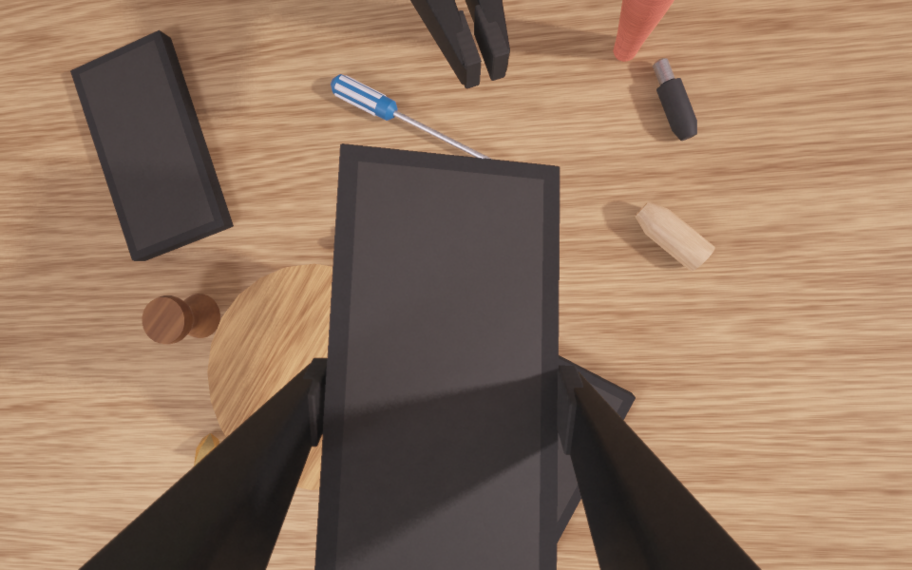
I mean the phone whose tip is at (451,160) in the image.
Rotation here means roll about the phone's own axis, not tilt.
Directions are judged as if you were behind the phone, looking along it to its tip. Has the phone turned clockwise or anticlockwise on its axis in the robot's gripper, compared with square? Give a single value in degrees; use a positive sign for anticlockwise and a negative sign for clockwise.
-11
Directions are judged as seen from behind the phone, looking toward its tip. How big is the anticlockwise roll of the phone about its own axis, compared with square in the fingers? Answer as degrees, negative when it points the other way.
-11
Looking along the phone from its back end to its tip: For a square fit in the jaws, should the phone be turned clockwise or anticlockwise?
Anticlockwise
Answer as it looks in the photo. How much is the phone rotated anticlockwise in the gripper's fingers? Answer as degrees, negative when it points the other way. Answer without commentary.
-11
